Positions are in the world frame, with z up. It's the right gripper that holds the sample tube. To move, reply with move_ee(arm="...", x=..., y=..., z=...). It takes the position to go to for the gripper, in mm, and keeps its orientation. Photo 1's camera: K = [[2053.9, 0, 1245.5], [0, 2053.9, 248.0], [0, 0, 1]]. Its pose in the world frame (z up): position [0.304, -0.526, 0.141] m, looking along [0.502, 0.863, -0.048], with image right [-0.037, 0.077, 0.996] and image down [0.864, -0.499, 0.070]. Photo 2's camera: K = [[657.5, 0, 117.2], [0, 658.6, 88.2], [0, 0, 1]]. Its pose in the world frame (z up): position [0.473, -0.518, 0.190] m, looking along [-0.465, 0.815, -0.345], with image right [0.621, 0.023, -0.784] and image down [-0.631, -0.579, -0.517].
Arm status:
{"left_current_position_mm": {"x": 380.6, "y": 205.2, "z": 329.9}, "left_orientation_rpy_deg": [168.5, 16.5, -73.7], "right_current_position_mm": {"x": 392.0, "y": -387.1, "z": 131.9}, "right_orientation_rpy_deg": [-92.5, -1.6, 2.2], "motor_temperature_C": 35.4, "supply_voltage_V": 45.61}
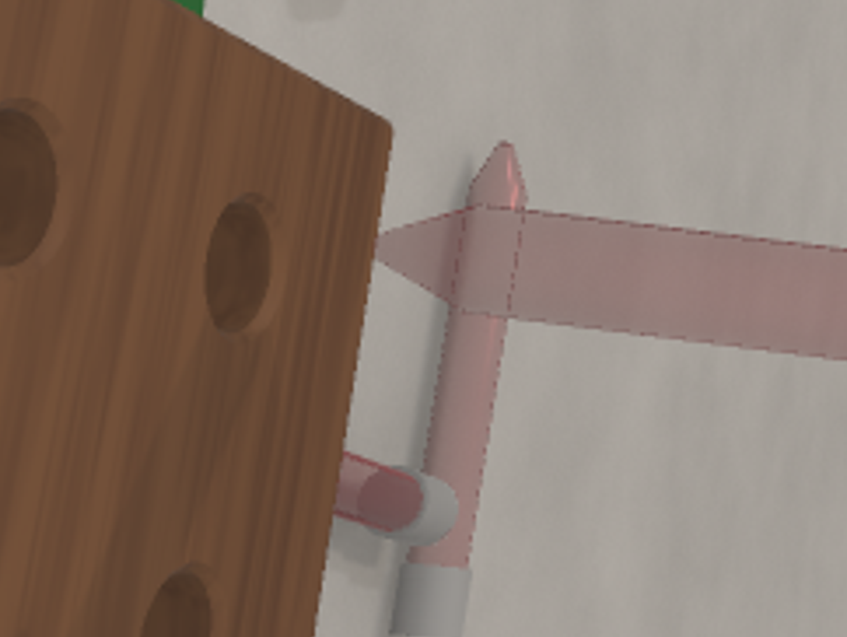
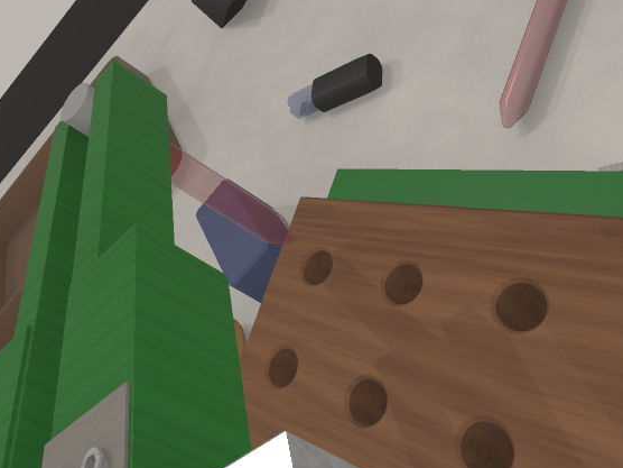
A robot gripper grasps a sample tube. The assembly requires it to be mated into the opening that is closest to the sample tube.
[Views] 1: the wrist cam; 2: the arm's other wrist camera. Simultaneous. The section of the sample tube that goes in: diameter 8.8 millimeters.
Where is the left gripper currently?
{"x": 380.6, "y": 205.2, "z": 329.9}
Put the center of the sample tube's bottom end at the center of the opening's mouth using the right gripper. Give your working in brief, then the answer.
Now at {"x": 392.0, "y": -387.1, "z": 131.9}
Move by {"x": -0.1, "y": -4.7, "z": -8.5}
x: 392.0 - 0.1 = 391.9
y: -387.1 - 4.7 = -391.8
z: 131.9 - 8.5 = 123.4
=> move_ee(arm="right", x=391.9, y=-391.8, z=123.4)
